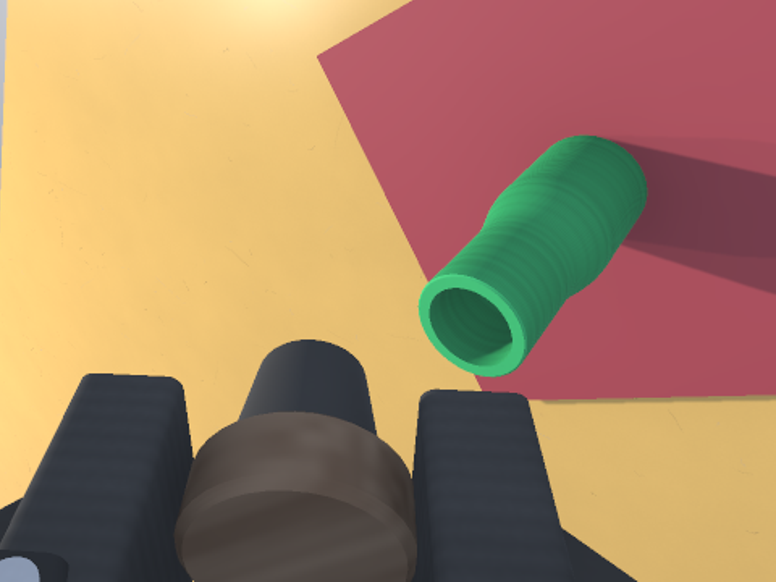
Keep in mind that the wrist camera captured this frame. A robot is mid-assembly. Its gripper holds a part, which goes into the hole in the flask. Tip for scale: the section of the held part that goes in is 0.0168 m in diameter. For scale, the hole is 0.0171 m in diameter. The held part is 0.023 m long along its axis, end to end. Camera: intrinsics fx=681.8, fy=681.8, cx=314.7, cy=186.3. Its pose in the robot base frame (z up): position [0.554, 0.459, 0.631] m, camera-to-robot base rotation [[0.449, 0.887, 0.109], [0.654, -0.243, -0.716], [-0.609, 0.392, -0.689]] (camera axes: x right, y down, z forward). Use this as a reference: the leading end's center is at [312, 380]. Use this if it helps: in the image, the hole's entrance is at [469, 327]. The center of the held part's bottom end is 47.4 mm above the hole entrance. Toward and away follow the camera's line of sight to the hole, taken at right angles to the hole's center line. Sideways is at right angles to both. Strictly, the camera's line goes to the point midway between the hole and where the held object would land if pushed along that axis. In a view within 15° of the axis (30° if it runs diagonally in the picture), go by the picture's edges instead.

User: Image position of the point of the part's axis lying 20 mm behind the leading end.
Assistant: [297, 530]
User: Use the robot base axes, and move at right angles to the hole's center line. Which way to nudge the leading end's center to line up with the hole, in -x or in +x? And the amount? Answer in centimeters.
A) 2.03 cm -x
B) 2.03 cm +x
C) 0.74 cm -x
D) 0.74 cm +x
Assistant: B
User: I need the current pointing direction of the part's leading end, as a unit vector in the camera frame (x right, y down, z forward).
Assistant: [0.07, -0.50, 0.87]
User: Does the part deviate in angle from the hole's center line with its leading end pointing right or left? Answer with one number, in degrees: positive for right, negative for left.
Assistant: -30
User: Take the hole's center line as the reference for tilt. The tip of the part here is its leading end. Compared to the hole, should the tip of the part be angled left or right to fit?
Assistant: Right.
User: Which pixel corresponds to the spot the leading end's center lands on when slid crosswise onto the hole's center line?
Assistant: [317, 507]
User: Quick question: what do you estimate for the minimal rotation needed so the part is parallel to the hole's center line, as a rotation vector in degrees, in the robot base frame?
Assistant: [28, -19, 0]
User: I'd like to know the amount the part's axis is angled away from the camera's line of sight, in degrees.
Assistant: 46 deg
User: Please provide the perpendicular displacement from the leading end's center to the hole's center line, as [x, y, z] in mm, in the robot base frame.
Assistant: [20.3, -12.9, 0.0]
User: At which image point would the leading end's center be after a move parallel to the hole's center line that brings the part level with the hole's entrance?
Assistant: [480, 218]
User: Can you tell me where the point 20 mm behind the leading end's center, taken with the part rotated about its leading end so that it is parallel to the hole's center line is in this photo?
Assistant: [194, 493]
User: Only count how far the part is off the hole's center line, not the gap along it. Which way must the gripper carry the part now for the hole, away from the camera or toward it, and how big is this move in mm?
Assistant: Away from the camera, 21.1 mm.
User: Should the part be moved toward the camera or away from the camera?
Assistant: away from the camera
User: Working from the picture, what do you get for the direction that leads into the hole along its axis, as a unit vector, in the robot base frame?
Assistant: [0.00, 0.00, -1.00]
